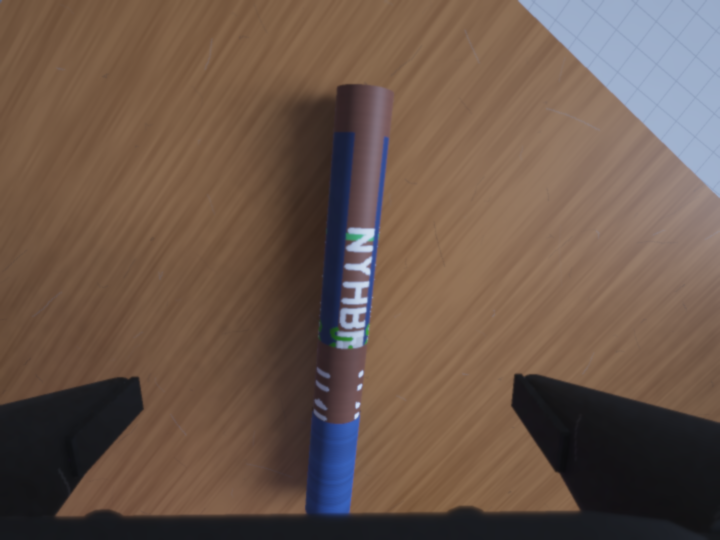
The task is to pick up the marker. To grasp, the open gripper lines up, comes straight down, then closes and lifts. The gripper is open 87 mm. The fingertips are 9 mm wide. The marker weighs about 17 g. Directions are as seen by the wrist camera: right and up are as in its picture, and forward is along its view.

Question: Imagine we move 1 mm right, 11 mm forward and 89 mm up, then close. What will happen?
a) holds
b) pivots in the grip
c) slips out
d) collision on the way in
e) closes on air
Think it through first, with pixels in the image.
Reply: Open fingertips: [170, 41] and [501, 41]
Their height above the table: 11 mm
Way in: clear.
Between the pads: nothing. They close 6 mm to the side of it.
Answer: e

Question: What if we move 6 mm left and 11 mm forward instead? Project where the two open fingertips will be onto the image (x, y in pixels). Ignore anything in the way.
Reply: [141, 379] and [472, 376]
